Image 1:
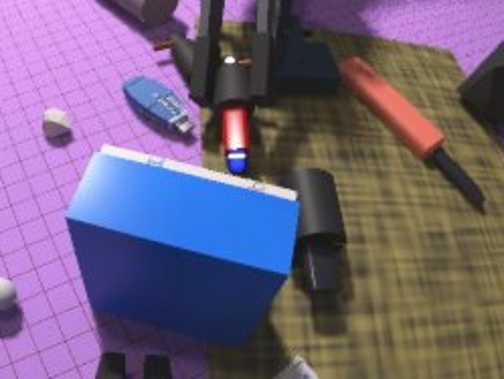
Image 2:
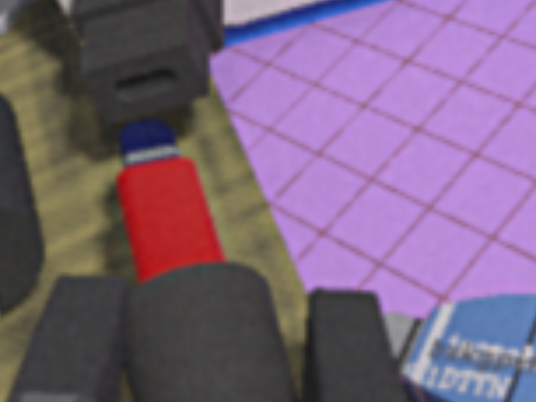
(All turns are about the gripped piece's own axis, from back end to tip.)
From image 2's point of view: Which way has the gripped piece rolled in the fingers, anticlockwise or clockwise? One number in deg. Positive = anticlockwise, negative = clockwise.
6

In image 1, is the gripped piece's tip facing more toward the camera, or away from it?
toward

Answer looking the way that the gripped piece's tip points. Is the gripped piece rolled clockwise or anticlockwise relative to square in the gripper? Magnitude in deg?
6 degrees anticlockwise
